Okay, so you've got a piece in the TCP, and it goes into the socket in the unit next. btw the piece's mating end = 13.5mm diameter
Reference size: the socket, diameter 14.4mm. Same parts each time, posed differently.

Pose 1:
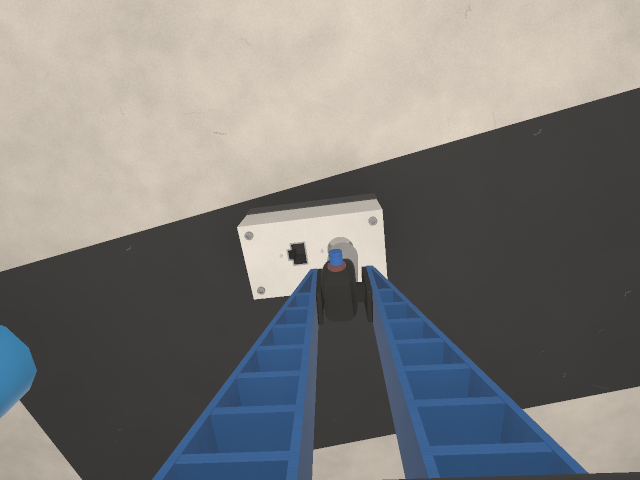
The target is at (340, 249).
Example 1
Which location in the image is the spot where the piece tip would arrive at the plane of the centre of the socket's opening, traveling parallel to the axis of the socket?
(340, 235)
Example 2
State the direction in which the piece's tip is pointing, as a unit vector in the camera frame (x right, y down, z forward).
[0.09, -0.36, 0.93]

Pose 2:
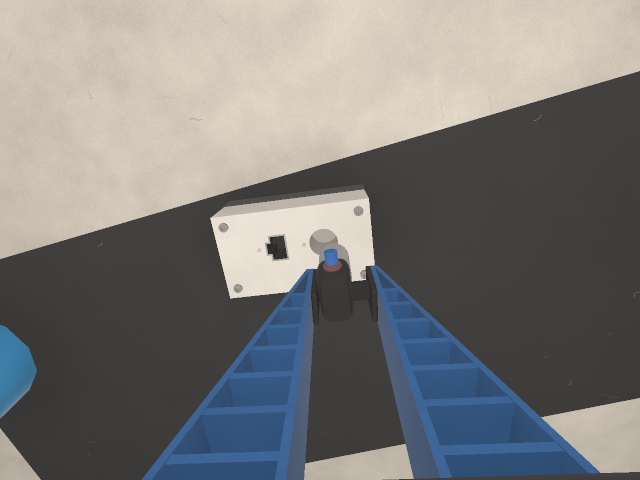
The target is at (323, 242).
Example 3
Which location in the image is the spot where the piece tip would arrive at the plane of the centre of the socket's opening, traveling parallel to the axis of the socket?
(333, 245)
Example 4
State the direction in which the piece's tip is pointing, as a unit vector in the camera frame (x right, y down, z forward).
[0.01, -0.34, 0.94]

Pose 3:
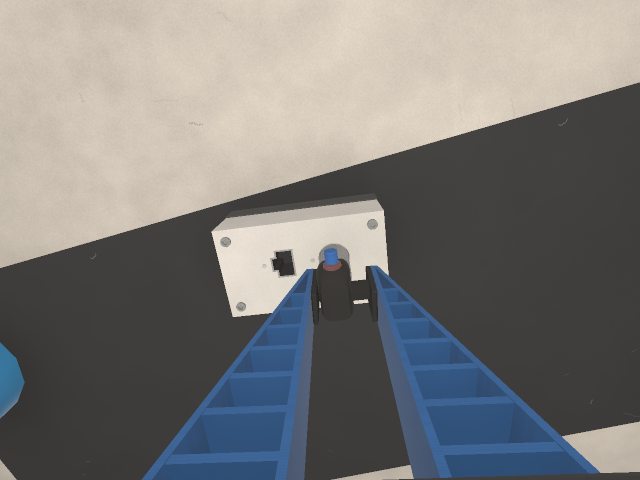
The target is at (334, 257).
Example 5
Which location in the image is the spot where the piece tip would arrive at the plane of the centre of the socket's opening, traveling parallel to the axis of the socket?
(334, 257)
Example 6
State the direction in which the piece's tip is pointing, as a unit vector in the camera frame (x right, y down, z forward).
[0.02, -0.33, 0.95]

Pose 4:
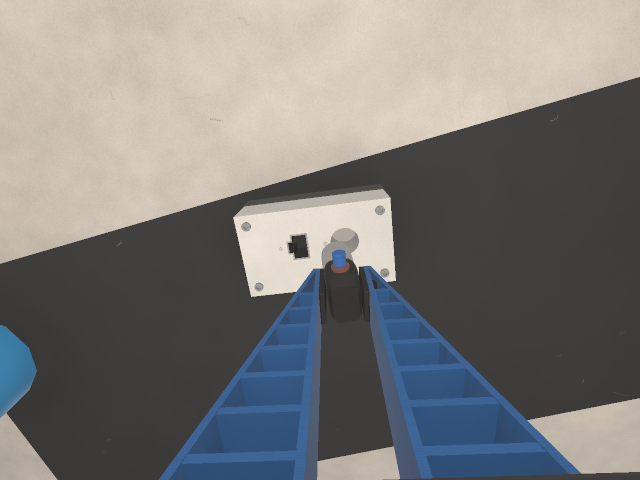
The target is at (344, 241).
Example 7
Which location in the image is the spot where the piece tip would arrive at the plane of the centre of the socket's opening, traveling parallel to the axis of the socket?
(335, 242)
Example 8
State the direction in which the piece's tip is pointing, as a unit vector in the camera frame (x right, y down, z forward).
[-0.05, -0.38, 0.93]

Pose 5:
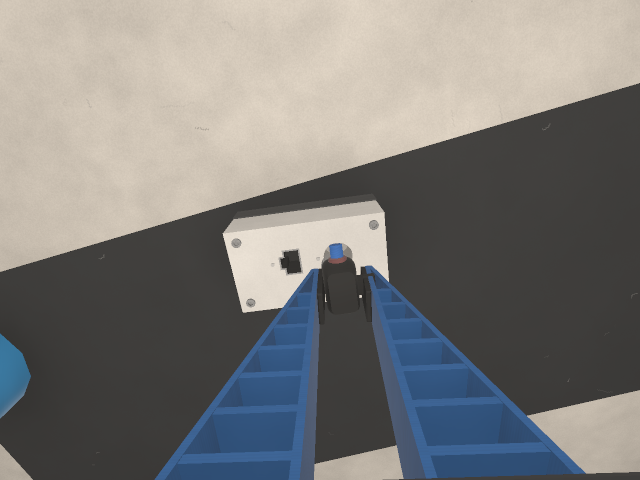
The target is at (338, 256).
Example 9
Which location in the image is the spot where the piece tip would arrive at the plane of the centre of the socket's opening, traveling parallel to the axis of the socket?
(334, 255)
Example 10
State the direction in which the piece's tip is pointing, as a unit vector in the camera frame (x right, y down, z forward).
[-0.02, -0.15, 0.99]

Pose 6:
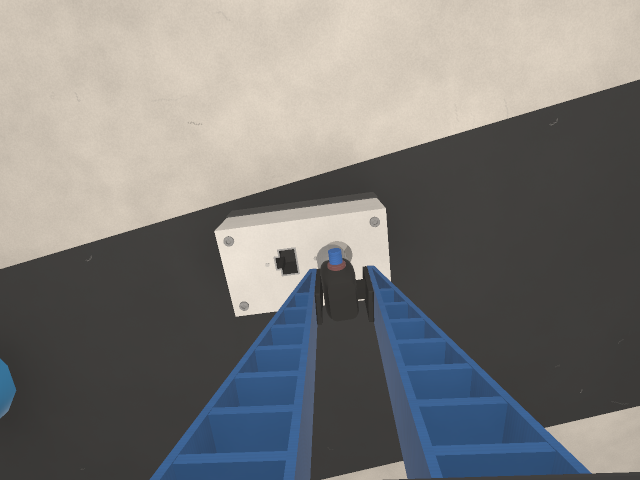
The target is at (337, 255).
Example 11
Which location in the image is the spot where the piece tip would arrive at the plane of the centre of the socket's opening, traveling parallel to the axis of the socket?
(331, 255)
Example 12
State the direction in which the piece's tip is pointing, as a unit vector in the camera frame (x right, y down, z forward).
[-0.07, -0.32, 0.94]

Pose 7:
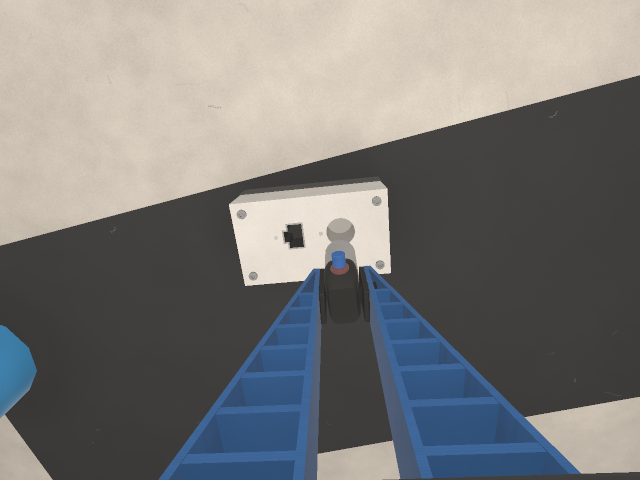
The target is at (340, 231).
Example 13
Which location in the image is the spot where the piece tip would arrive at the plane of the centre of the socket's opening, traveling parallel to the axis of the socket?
(338, 240)
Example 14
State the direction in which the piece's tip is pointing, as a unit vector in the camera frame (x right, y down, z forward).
[0.02, -0.41, 0.91]

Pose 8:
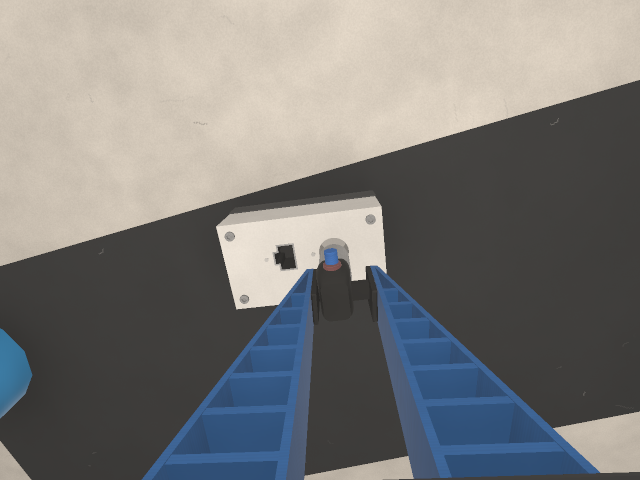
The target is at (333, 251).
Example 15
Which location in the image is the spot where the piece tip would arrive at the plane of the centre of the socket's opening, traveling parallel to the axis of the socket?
(333, 251)
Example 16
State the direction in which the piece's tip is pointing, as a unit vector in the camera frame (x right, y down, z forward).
[0.02, -0.33, 0.95]
